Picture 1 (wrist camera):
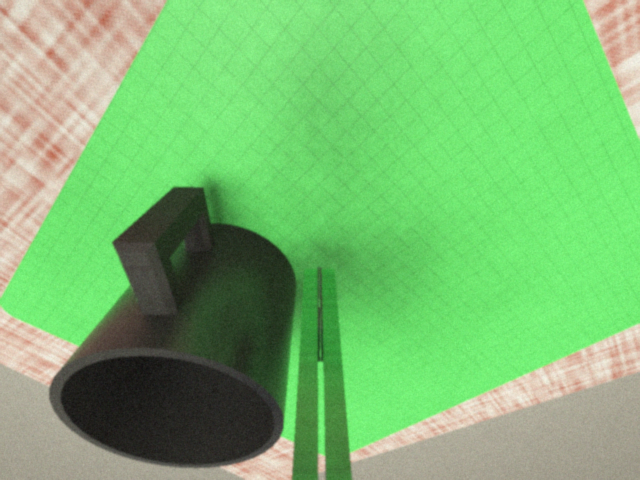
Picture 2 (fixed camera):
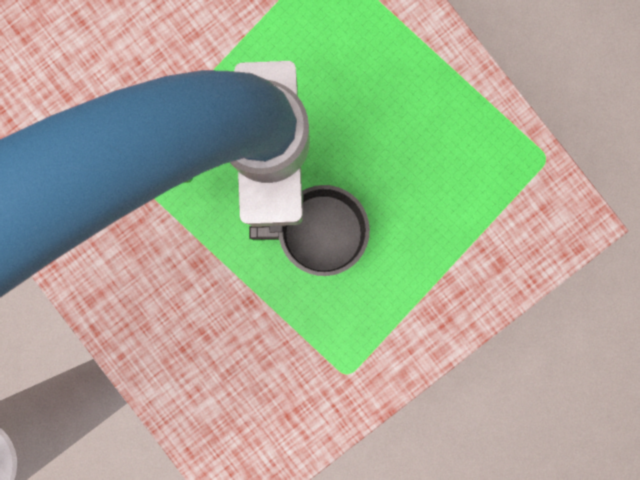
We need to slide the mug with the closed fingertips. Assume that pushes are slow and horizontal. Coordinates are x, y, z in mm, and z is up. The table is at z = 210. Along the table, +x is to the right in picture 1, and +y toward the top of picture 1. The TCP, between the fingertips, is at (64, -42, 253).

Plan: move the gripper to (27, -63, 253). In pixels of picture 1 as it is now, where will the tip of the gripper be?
(235, 320)

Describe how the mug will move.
It slides along with almost no turn.

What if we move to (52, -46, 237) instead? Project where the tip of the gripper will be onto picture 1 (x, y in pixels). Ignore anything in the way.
(291, 265)

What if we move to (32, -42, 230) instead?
(249, 251)

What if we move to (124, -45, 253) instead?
(470, 288)
